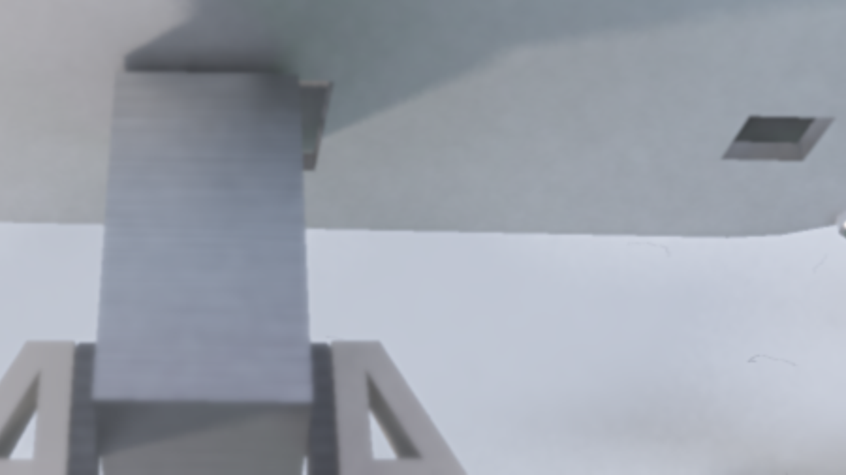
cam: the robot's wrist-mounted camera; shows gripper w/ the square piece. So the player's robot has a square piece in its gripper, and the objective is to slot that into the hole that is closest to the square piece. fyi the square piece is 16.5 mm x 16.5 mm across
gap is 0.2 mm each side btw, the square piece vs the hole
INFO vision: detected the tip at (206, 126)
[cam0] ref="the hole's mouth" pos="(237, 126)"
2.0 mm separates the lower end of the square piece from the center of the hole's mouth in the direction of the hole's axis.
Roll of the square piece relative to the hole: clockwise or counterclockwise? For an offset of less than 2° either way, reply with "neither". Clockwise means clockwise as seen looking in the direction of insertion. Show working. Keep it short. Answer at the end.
Across its tip, its midline runs from (119, 125) to (294, 127)
Matched to the hole, that would run from (118, 122) to (294, 129)
So it's rolled about 3° counterclockwise
Answer: Counterclockwise
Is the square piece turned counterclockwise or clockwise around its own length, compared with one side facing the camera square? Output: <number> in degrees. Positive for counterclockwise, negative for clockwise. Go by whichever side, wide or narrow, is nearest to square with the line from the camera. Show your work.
Across its tip, its midline runs from (119, 125) to (294, 127)
Square to the camera, that would run from (119, 124) to (294, 127)
So it's rolled about 0°
Answer: 0
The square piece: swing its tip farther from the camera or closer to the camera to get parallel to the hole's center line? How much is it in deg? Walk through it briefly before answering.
Tip at (206, 126)
30 mm back along its center line: (202, 437)
If it were straight, that would be at (207, 447)
The difference has a component of 9.1 px closer to the camera
At about 4.29 px/mm, that's 9.1 / 4.29 = 2.1 mm
Its back end leans asin(2.1 / 30) = 4° that way, so its tip points farther from the camera
Answer: Closer, 4°
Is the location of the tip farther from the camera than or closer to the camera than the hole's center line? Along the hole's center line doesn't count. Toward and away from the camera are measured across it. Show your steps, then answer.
Tip at (206, 126), hole at (237, 126)
Gap along the axis ≈ 2.0 mm
Pushed straight in, it lands at (206, 107)
Its miss has a component of 18.9 px closer to the camera
Scale that way ≈ 5.46 px/mm
Offset = 18.9 / 5.46 = 3.5 mm
Answer: Closer
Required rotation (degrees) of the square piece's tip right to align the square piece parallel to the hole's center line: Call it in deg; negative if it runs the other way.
-1
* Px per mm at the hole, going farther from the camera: 5.3
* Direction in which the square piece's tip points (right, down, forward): [0.01, -0.74, 0.68]
